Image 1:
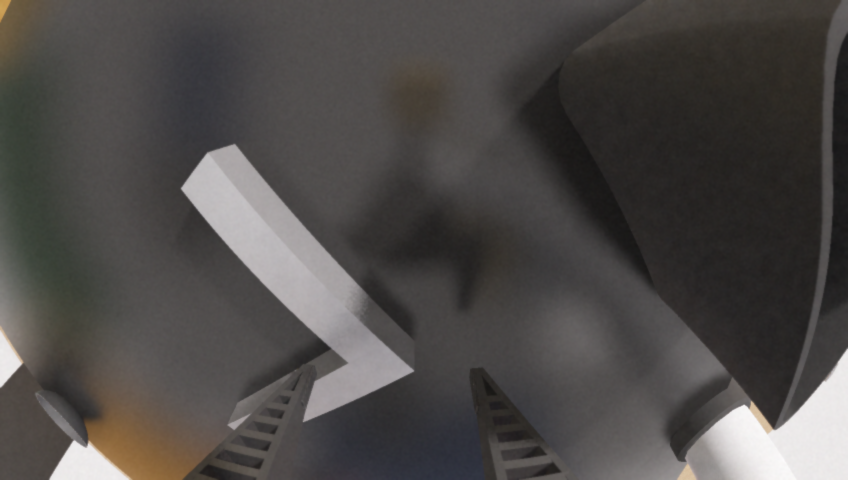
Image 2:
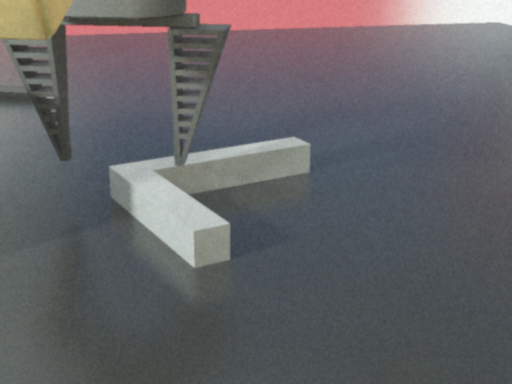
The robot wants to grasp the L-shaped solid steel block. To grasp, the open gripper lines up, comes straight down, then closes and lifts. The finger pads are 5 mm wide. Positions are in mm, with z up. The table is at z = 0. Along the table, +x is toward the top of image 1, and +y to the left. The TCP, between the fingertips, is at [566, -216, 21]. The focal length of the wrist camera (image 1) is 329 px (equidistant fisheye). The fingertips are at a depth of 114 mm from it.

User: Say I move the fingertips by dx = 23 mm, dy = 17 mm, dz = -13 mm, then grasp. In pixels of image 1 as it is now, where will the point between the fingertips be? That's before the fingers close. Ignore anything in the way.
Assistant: [345, 304]

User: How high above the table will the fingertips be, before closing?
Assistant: 8 mm

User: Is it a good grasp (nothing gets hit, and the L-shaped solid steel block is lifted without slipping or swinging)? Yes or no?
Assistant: No
